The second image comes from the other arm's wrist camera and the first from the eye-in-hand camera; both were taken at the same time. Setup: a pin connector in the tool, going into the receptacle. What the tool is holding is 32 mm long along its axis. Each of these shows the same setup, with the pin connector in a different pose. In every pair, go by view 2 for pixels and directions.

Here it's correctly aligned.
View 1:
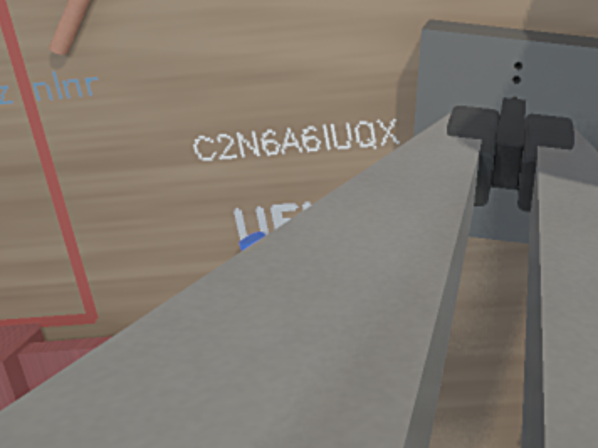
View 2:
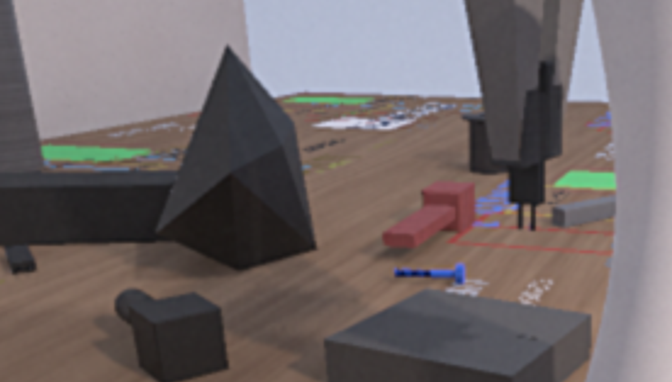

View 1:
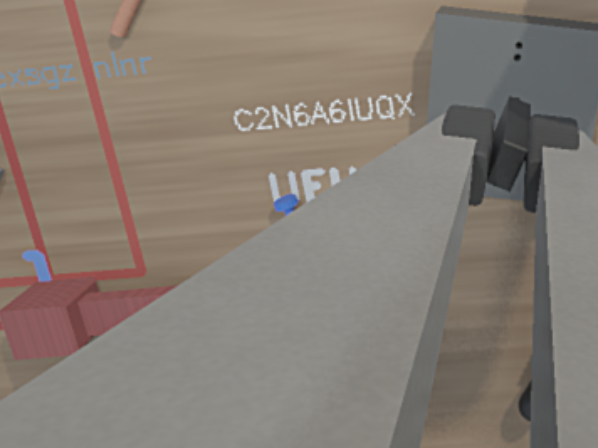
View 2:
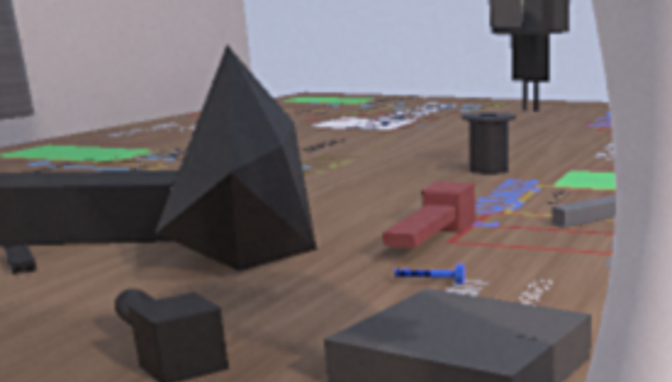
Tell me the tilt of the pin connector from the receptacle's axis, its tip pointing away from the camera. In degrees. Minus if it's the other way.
0

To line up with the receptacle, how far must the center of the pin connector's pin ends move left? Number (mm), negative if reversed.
0.8

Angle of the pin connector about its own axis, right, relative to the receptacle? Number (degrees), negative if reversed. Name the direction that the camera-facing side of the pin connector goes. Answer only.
-16

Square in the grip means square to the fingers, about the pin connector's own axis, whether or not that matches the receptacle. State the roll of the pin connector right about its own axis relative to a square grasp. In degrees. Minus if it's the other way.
-16

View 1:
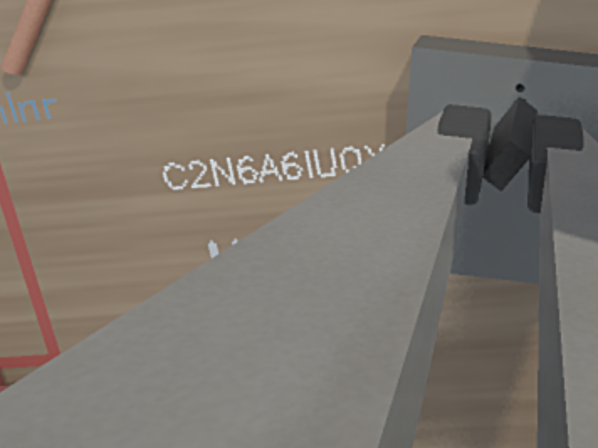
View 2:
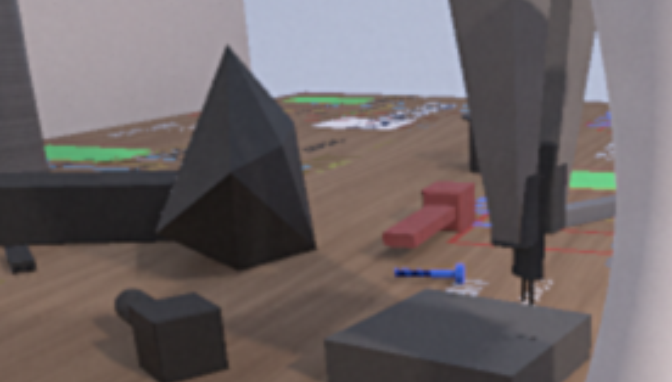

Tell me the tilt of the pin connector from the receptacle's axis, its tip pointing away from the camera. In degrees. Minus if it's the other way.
-2

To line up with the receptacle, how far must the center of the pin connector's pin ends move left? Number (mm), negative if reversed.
0.2

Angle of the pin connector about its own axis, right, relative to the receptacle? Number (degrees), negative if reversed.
-32

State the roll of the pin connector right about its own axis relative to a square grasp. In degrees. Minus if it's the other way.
-31
